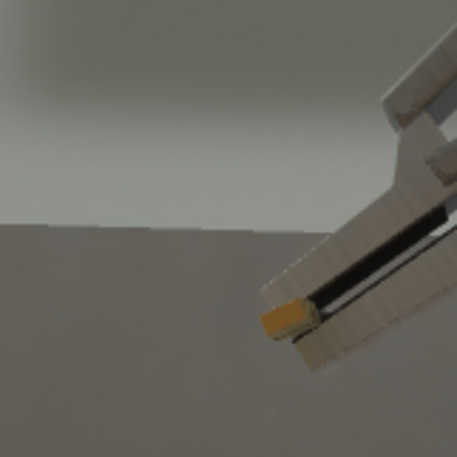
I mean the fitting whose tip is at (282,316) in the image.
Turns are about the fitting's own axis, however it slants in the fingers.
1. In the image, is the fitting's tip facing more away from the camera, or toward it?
toward
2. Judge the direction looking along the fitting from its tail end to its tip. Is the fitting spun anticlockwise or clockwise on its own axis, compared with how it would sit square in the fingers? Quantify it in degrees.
anticlockwise, 10.7 deg
